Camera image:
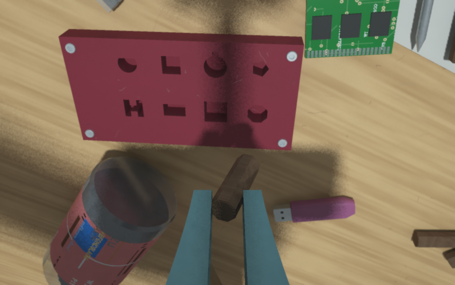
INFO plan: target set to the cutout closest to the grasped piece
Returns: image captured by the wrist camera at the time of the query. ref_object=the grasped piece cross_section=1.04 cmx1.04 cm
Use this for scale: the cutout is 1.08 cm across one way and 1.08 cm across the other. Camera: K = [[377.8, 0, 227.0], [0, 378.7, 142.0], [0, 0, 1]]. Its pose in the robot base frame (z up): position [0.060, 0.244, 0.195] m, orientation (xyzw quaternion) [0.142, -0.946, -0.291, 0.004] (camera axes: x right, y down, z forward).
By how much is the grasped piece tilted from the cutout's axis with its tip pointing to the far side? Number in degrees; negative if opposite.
+0.8
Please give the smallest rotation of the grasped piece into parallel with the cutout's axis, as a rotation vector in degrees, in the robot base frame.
[4, -16, 0]
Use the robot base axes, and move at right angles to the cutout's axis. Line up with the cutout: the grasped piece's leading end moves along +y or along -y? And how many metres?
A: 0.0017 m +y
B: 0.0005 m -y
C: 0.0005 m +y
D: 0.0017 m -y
D
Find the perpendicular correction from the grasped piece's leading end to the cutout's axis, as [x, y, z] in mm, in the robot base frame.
[-3.3, -1.7, 0.0]
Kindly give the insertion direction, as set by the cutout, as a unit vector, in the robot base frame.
[0.00, 0.00, -1.00]
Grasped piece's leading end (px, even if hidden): [248, 163]
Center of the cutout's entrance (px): [257, 114]
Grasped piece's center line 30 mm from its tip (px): [225, 206]
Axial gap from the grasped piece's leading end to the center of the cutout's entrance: 0.0446 m
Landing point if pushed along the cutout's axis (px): [250, 115]
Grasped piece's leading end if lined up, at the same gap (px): [256, 162]
